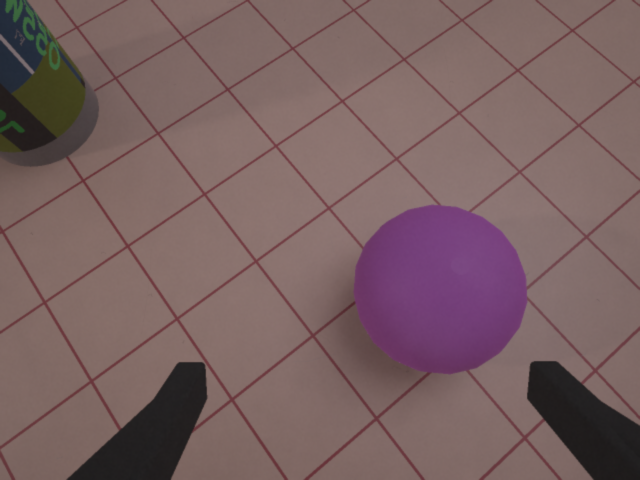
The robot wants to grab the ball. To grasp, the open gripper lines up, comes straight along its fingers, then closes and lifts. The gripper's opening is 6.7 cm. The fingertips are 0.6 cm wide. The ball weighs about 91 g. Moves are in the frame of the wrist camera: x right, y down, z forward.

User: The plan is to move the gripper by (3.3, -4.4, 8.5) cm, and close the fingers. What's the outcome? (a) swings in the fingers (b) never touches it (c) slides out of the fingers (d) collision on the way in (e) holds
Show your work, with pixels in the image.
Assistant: Open fingertips: (344, 204) and (514, 203)
Their height above the table: 4.6 cm
Way in: clear.
The fingers overlap it by 1.7 cm from their tips.
They meet a corner or a slope.
That's too steep for friction to hold.
Answer: c
